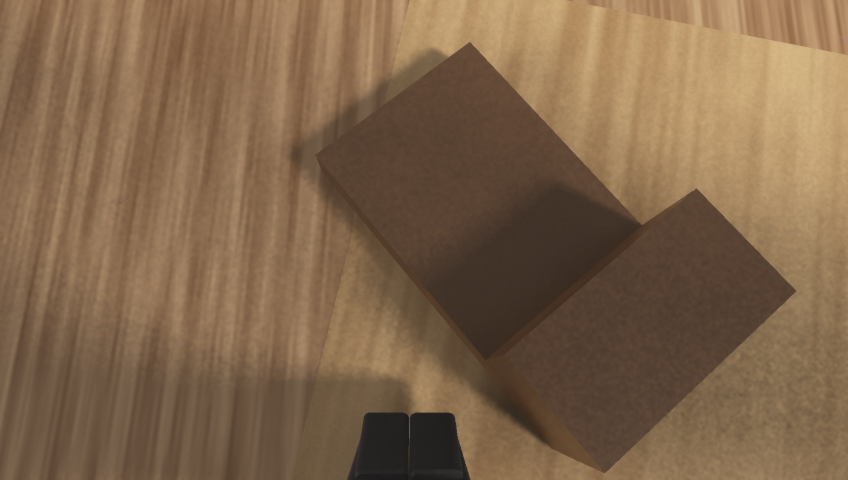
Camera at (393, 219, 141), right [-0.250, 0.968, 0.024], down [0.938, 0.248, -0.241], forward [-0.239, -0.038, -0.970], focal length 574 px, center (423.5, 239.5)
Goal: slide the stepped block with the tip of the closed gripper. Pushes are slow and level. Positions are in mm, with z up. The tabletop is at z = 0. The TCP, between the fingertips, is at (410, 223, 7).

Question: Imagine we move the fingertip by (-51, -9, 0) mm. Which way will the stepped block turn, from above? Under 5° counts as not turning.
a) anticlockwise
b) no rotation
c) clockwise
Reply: c

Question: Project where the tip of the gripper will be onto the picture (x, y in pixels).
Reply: (429, 234)

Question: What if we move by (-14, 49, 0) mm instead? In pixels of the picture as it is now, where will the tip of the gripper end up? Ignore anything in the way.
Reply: (639, 456)
